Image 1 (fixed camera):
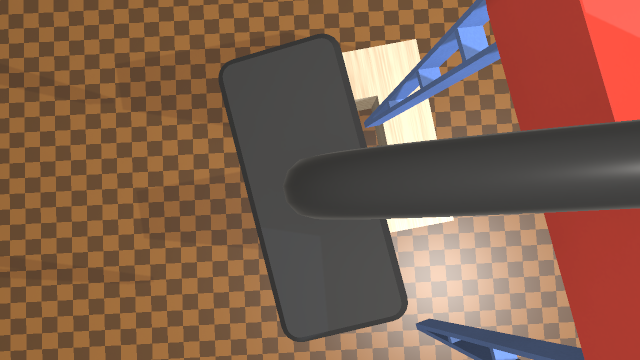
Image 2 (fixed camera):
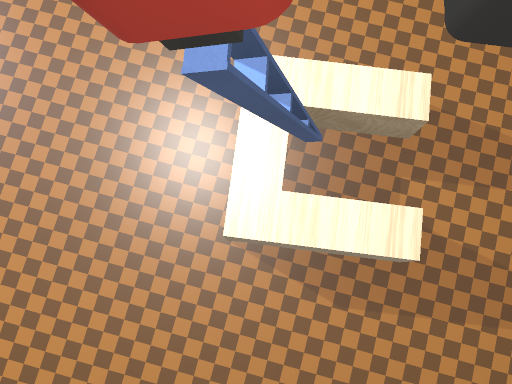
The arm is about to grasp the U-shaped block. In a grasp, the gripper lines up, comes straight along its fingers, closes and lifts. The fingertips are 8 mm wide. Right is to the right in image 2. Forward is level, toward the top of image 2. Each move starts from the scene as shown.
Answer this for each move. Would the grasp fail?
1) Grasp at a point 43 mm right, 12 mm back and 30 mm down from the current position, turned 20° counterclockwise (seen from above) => Yes.
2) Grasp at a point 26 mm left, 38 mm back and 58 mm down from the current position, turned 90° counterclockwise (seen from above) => No.
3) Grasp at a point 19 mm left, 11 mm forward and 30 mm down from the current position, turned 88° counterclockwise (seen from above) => Yes.
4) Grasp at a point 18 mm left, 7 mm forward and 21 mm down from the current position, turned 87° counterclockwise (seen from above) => Yes.
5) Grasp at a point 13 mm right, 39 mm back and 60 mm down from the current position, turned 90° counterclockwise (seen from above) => Yes.
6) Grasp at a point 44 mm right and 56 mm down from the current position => No.
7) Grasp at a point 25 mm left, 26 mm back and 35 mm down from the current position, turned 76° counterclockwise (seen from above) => No.
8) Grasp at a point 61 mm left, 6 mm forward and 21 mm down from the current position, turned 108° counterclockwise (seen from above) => Yes.
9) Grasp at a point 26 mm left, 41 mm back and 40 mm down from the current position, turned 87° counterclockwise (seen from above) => No.
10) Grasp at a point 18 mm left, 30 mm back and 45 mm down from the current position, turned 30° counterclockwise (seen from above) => Yes.
